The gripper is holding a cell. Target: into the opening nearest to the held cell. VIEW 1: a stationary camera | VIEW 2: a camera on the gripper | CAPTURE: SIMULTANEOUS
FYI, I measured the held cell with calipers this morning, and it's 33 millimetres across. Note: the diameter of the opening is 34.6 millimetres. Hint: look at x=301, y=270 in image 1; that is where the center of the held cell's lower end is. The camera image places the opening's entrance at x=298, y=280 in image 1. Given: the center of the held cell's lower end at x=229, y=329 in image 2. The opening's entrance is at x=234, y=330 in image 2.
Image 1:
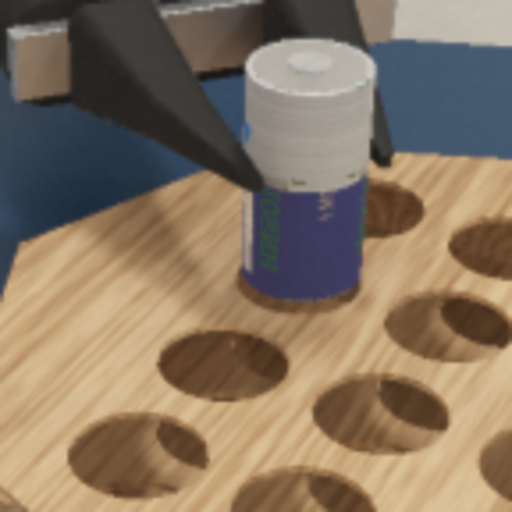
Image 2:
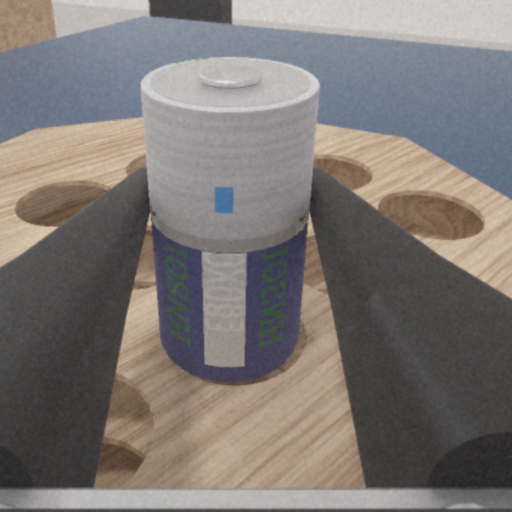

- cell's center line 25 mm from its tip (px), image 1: x=304, y=190
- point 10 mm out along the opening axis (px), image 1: x=300, y=249
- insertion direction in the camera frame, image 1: [0.00, 0.78, 0.62]
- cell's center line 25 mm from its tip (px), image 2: x=229, y=241
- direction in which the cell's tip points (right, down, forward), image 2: [0.00, 0.88, 0.48]
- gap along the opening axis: 1.8 mm
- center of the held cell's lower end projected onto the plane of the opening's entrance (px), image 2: x=229, y=335
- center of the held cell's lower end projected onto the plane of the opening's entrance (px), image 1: x=300, y=276
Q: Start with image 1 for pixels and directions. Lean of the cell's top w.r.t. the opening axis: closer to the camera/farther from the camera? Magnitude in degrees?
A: 1° farther
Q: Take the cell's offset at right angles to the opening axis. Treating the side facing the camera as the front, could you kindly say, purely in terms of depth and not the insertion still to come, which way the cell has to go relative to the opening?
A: Toward the front
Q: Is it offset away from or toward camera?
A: Away
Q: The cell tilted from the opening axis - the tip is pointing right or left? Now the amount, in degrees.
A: 1° right
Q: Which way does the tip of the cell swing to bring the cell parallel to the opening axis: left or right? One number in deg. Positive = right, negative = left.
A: -1
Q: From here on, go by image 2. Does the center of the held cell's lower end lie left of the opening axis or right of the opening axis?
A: left
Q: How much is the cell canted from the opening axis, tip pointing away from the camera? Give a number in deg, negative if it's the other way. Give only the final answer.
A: 1
